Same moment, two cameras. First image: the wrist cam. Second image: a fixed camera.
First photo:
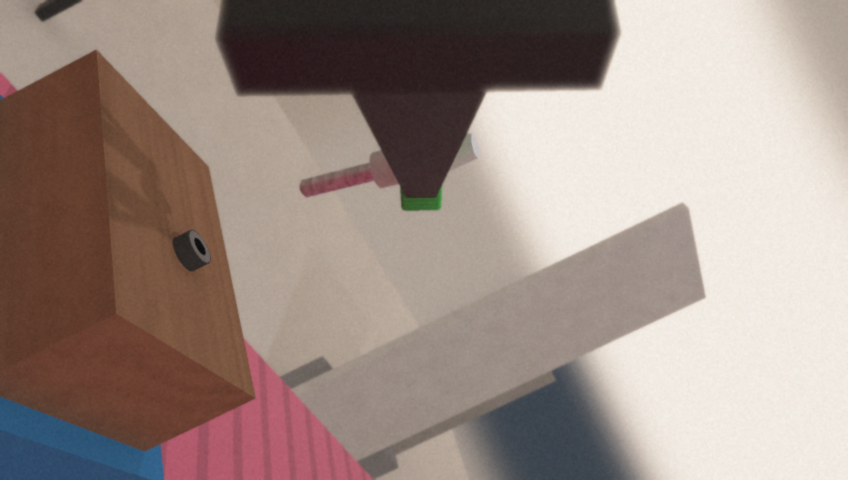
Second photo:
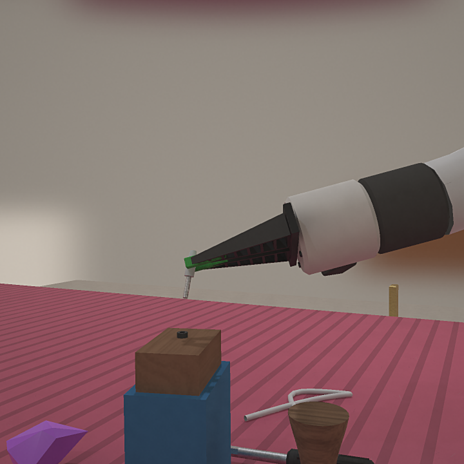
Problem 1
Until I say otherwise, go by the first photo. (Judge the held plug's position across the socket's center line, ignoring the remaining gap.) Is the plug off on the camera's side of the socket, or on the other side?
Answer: the camera's side
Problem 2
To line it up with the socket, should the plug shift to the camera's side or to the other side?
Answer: the other side
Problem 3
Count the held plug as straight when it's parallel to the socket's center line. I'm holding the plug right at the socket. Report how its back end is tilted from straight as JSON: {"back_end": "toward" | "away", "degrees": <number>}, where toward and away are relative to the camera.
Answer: {"back_end": "toward", "degrees": 18.2}
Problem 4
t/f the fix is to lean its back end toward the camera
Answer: false
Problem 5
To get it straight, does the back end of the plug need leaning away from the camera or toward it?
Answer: Away from the camera
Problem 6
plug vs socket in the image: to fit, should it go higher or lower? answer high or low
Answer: low
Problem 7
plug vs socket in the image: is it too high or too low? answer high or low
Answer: high
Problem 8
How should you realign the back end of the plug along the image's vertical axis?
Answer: Tilt it up
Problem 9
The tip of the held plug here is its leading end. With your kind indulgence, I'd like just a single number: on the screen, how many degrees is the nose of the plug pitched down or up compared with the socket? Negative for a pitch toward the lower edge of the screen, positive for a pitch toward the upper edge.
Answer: +11.0°
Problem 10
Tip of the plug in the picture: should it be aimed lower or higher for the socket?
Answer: lower
